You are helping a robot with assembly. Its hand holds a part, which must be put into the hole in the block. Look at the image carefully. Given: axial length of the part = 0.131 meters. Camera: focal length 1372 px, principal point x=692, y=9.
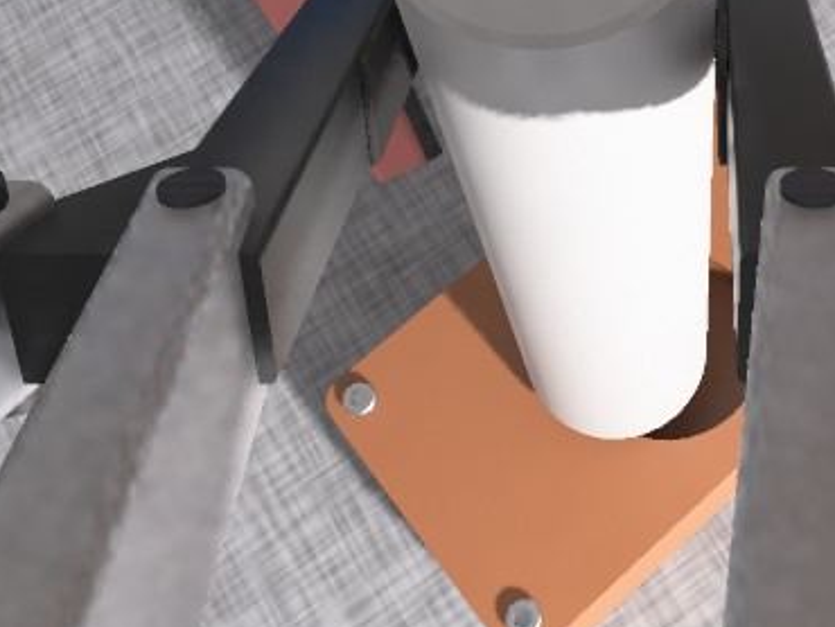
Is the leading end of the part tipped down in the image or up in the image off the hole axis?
down
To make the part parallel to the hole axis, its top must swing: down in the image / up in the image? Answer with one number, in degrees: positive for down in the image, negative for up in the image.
4
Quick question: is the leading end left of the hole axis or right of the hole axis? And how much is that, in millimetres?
8.7 mm left
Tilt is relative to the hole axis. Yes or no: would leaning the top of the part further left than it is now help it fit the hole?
yes
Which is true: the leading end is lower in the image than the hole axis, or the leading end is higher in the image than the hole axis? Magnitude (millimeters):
1.4 mm lower
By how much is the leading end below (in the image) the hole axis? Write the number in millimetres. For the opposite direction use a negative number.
1.4
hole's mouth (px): x=669, y=342
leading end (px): x=616, y=347
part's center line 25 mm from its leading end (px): x=608, y=297
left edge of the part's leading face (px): x=526, y=347
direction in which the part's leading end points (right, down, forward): [0.00, 0.52, 0.86]
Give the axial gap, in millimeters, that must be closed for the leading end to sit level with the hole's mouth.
Unclear from nearly end-on: about 0 to 11 mm. A look from the side would settle it.
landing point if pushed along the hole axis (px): x=618, y=351
